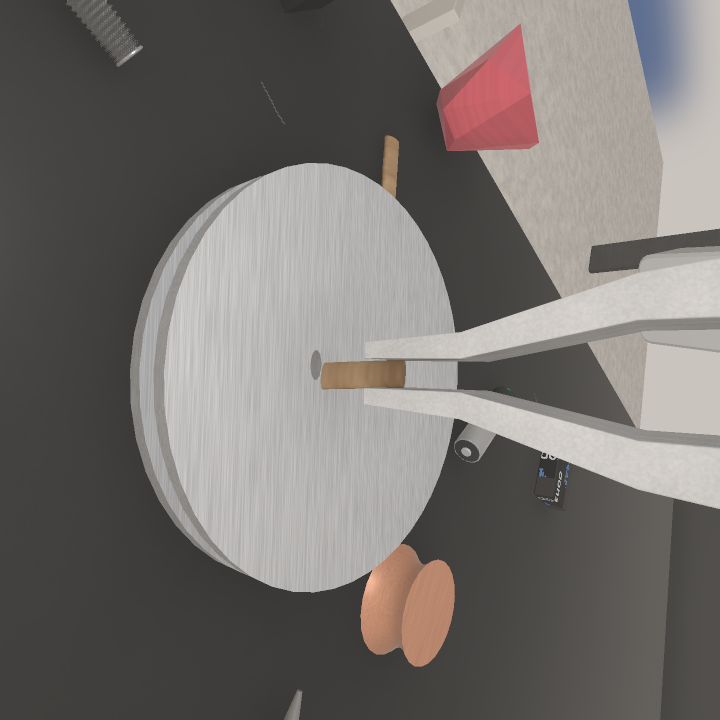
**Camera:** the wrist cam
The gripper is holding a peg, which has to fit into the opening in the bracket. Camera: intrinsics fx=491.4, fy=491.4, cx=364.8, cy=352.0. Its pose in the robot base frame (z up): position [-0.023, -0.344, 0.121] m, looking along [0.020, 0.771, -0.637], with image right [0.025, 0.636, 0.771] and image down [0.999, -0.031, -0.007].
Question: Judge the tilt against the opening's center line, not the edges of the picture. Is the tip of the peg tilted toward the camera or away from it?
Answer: toward

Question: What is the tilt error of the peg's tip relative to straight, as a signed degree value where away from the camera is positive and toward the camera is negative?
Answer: -20.7°

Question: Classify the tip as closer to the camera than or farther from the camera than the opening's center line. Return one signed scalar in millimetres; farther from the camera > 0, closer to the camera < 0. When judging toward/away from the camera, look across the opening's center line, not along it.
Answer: 0

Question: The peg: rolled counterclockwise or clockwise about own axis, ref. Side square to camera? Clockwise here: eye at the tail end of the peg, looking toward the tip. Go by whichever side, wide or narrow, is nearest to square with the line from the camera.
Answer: clockwise

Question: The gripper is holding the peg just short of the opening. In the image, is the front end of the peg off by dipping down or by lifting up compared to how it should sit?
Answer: down

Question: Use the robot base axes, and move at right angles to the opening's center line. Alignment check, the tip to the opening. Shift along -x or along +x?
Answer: -x

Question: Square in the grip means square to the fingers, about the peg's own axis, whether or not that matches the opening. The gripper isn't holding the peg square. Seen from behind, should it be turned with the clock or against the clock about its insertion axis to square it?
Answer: It should be turned against the clock.

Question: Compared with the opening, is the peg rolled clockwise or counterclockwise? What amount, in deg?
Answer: clockwise, 20.2 degrees

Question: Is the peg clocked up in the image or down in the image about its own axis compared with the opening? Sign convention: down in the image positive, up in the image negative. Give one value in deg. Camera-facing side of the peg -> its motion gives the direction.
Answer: -20.2

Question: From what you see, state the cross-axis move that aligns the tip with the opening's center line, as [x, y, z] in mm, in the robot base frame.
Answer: [-3.2, 0.5, 0.0]

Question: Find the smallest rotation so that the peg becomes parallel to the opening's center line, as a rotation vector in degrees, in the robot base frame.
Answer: [21, 1, 0]
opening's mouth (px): (316, 364)
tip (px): (323, 375)
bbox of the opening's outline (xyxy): [311, 350, 321, 379]
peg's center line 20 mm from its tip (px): (388, 374)
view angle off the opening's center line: 44.8 degrees
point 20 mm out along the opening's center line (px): (367, 365)
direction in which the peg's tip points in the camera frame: [-0.95, 0.04, 0.32]
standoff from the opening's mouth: 3 mm
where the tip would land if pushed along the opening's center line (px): (315, 375)
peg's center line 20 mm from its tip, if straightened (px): (376, 377)
